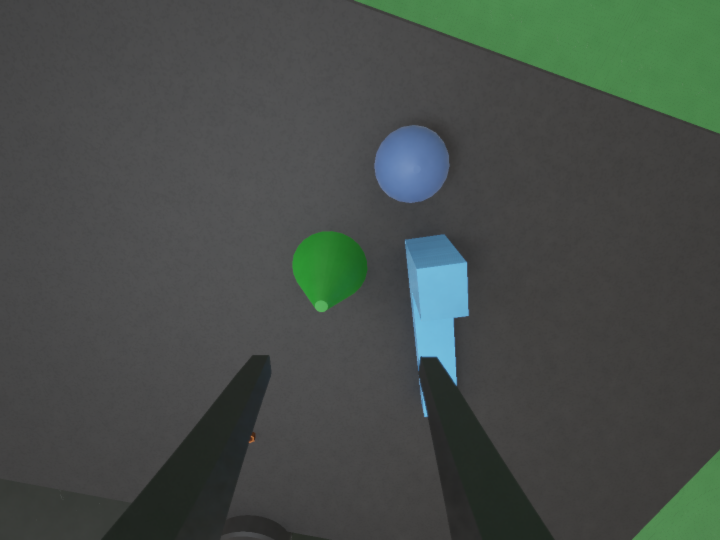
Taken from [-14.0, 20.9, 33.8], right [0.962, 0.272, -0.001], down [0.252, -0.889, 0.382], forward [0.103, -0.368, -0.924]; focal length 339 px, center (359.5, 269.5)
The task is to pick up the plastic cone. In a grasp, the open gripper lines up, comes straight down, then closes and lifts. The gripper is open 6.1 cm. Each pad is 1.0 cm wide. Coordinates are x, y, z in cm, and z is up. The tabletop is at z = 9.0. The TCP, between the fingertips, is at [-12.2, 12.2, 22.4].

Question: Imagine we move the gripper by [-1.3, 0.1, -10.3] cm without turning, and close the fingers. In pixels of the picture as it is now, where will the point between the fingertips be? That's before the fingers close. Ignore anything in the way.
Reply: [332, 263]

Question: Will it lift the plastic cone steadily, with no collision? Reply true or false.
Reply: false
